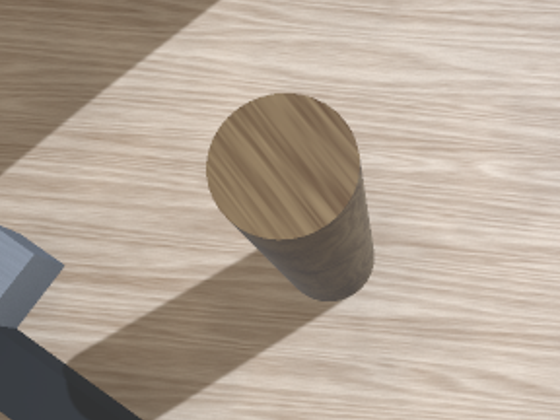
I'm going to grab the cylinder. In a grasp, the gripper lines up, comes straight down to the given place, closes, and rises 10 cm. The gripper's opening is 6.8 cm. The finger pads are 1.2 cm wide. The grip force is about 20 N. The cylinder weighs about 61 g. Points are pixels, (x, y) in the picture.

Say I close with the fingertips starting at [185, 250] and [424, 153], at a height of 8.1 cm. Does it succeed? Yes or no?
Yes
